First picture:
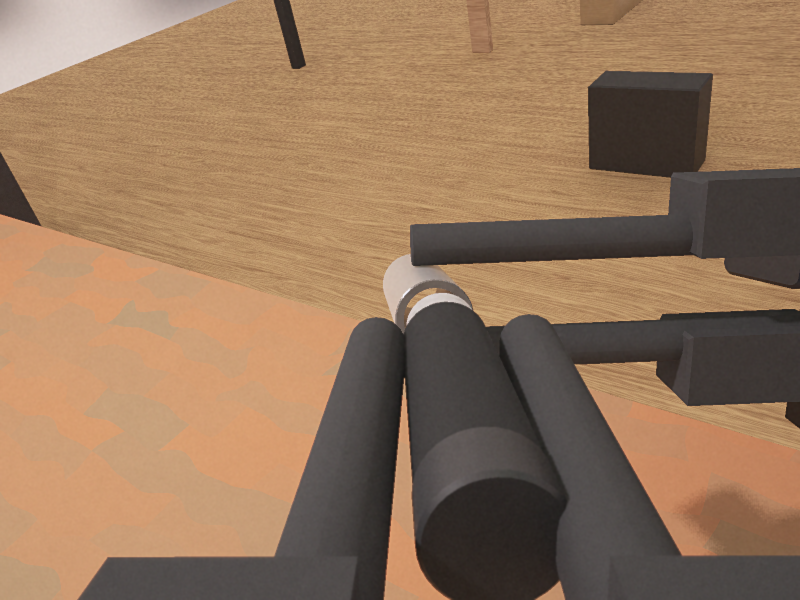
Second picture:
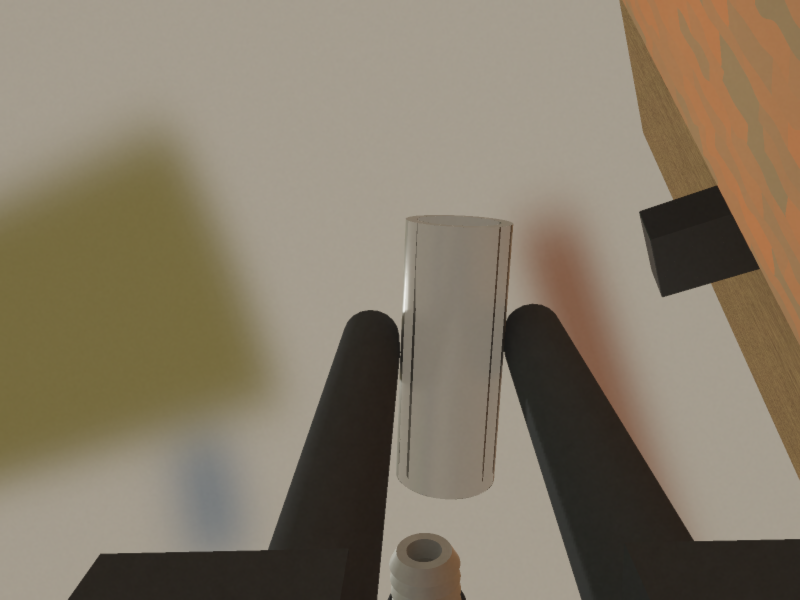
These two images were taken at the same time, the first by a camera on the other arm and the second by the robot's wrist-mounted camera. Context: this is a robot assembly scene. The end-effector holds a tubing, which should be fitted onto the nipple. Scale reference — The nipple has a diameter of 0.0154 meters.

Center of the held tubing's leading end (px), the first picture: (434, 318)
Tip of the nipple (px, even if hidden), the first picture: (440, 322)
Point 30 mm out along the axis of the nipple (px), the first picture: (431, 287)
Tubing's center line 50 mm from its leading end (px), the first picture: (414, 285)
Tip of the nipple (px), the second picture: (424, 550)
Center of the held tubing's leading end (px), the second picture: (444, 474)
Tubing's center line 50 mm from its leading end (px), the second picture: (458, 233)
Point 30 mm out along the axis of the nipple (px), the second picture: (418, 424)
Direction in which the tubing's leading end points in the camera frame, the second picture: [-0.04, 0.97, 0.23]
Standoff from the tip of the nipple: 18.2 mm
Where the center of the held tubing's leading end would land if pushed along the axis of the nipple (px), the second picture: (447, 549)
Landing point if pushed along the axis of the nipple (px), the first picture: (440, 343)
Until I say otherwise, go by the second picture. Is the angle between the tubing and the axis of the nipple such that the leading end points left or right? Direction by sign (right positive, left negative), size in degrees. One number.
-5
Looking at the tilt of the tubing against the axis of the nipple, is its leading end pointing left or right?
Left
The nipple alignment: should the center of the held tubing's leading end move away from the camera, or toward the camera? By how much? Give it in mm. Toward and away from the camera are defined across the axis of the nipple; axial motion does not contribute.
Away, 0.1 mm
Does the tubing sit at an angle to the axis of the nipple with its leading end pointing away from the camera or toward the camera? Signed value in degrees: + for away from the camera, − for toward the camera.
-4
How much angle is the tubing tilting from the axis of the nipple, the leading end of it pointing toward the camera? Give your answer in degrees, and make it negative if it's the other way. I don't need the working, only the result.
4
